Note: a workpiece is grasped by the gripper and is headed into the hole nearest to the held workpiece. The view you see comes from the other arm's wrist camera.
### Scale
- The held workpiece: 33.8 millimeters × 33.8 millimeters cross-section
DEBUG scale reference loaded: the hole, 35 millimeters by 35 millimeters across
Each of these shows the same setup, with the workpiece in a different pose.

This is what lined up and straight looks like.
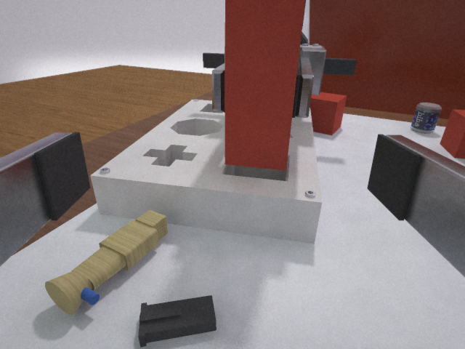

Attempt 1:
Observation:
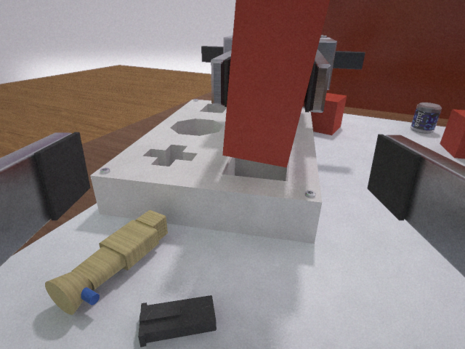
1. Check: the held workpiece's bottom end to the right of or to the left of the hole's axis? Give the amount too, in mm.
0.5 mm left

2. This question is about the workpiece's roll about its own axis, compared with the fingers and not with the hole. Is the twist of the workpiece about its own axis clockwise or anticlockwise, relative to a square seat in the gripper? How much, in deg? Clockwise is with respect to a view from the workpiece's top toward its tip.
1° clockwise

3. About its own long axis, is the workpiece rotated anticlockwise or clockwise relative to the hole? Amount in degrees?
1° anticlockwise

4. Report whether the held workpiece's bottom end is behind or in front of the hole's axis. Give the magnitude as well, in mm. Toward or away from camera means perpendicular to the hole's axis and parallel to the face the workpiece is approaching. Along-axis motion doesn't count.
6.6 mm in front
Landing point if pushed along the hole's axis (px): (257, 168)
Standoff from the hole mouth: 14.8 mm
